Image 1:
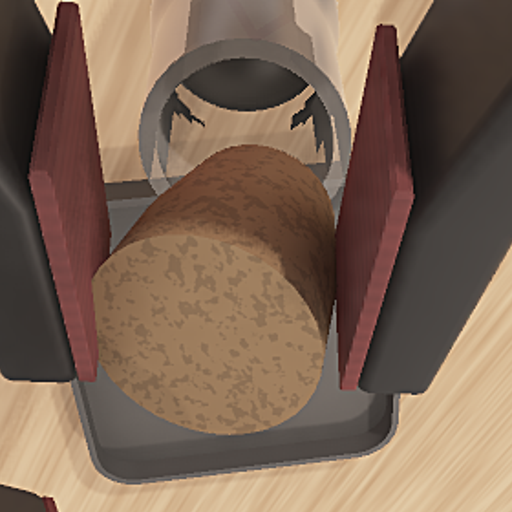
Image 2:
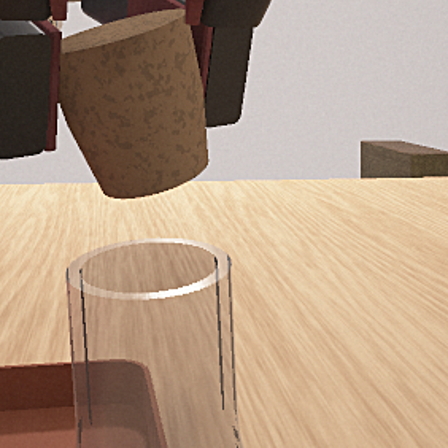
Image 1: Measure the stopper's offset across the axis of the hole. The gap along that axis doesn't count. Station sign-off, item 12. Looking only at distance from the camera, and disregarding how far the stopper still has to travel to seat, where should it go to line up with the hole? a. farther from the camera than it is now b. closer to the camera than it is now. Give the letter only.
b

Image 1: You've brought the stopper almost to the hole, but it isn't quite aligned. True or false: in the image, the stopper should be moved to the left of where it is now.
True

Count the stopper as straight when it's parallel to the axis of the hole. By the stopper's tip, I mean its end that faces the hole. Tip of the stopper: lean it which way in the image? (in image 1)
Left

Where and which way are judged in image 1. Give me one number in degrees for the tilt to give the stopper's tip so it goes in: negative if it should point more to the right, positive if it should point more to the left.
+14°

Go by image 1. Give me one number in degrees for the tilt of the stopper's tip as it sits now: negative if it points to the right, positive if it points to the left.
-14°
